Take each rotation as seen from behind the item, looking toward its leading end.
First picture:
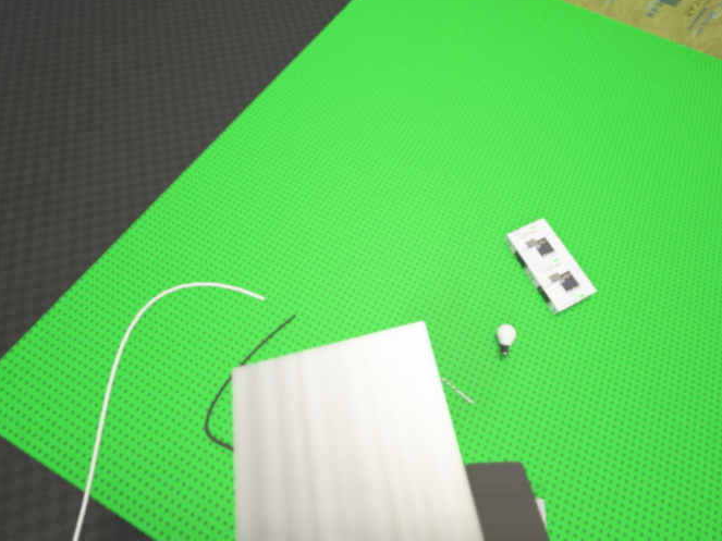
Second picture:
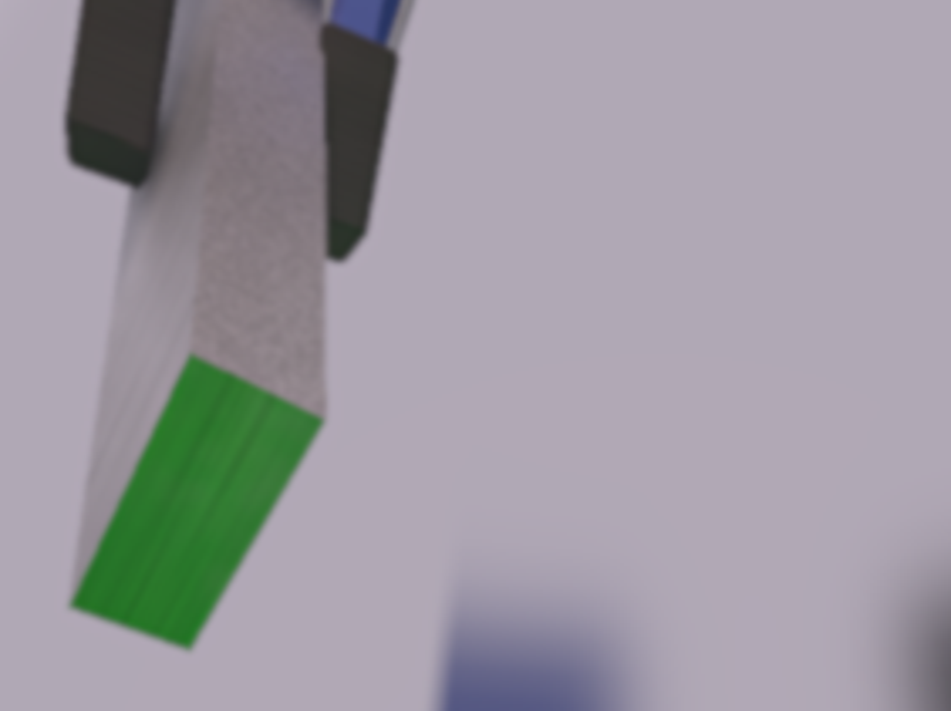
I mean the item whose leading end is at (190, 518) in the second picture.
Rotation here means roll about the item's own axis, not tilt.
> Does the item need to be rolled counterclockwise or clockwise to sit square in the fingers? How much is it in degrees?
11 deg clockwise

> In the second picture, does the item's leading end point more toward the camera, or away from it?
Toward

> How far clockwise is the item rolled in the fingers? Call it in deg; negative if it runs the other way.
-11
